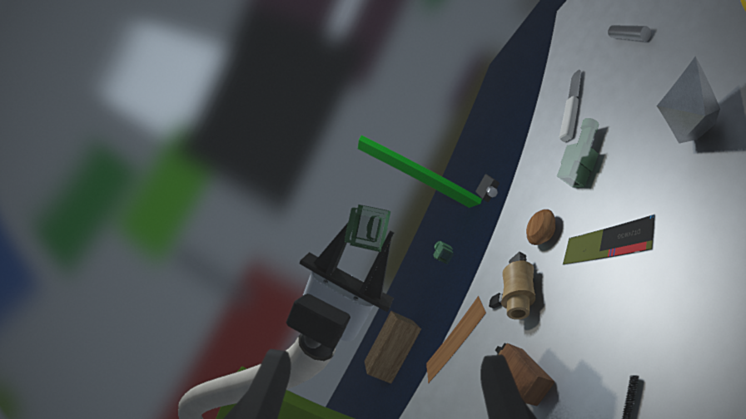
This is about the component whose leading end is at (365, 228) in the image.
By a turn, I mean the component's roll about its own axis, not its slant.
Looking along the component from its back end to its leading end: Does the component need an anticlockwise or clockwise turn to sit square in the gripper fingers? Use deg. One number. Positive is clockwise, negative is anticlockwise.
-15.5

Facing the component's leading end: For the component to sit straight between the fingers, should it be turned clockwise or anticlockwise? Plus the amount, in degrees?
15.5° clockwise

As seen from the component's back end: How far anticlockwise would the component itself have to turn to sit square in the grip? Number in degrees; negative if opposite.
15.5
